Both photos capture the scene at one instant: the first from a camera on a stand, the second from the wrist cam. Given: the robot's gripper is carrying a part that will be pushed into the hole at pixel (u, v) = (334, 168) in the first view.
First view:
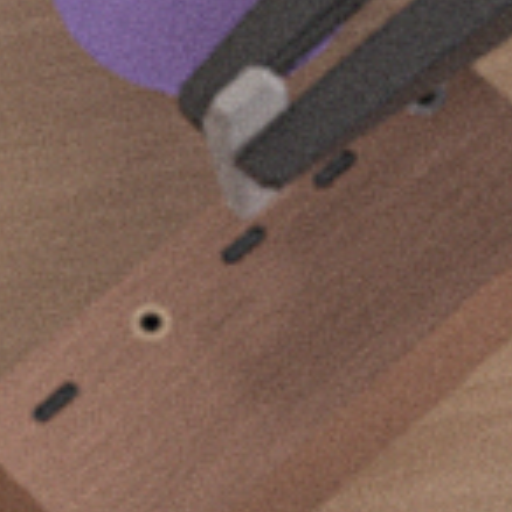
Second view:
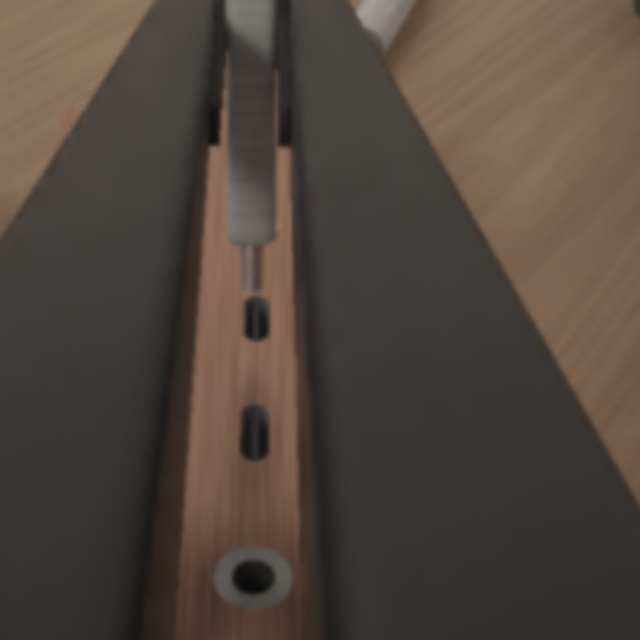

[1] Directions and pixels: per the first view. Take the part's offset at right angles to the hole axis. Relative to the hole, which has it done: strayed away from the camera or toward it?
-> toward
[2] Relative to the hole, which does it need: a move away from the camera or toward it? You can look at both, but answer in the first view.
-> away
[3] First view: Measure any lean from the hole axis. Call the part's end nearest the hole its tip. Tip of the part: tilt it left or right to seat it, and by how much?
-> Left by 6°
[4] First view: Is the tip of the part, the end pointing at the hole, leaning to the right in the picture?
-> Yes
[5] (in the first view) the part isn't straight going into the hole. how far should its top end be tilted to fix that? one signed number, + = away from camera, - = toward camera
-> +7°
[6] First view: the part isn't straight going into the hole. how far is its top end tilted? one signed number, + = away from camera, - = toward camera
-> -7°
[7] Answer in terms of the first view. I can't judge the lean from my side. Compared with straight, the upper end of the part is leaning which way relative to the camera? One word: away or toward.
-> toward
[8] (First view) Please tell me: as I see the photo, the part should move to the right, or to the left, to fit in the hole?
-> To the right
